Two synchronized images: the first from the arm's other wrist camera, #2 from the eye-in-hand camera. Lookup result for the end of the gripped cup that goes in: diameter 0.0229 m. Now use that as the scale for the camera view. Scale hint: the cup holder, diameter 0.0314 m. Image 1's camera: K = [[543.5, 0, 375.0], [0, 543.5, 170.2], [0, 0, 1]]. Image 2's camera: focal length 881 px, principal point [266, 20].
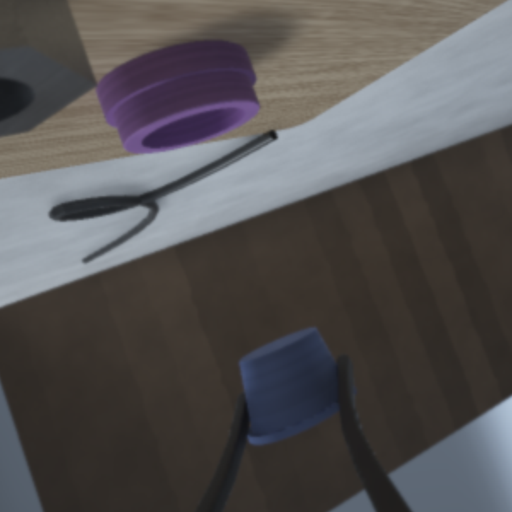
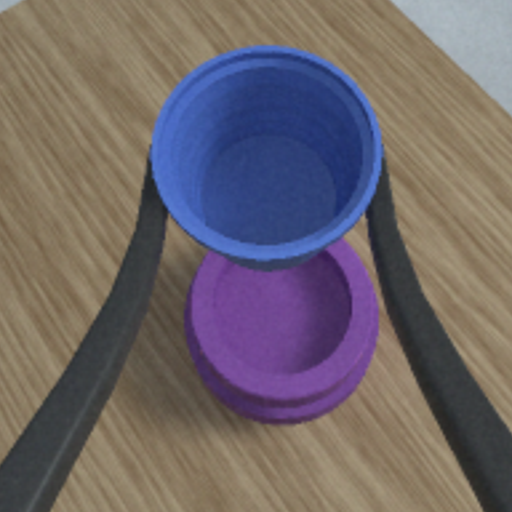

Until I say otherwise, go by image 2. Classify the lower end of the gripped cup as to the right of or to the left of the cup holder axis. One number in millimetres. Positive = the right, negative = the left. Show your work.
Leading end at [268, 198], cup holder at [281, 301]
Gap along the axis ≈ 68.0 mm
Pushed straight in, it lands at [270, 322]
Its miss has a component of 11.4 px to the left
Scale that way ≈ 4.51 px/mm
Offset = 11.4 / 4.51 = 2.5 mm
=> -2.5
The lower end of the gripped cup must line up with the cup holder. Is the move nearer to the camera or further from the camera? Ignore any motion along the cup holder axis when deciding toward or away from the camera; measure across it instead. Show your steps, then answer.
Image 2: leading end at [268, 198], cup holder at [281, 301]
Image 1: leading end at [278, 343], cup holder at [195, 128]
Let g be the gap along the axis, d the offset away from image 2's camera, and s the offset to the right in image 2
s ≈ -2.5 mm
In image 2 it looks 15.2 mm out along the axis: 0.29 g + 0.96 d + 0.02 s = 15.2
In image 1 it looks 64.6 mm out along the axis: 0.97 g + 0.23 d + 0.07 s = 64.6
Solving: g = 67.9 mm, d = -4.6 mm
=> further
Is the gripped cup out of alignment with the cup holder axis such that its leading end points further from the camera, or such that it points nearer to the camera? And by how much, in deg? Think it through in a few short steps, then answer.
Leading end at [268, 198]
20 mm back along its center line: [266, 146]
If it were straight, that would be at [268, 140]
The difference has a component of 6.0 px nearer to the camera
At about 6.54 px/mm, that's 6.0 / 6.54 = 0.9 mm
Its tail end leans asin(0.9 / 20) = 3° that way, so its leading end points further from the camera
=> further, 3°
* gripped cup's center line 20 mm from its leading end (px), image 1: [303, 412]
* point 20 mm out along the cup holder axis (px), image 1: [218, 190]
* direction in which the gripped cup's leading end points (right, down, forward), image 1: [-0.37, -0.92, 0.11]
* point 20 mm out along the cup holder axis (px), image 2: [282, 271]
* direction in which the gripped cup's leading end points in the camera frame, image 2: [0.02, 0.53, 0.85]
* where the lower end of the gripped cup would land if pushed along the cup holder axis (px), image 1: [197, 123]
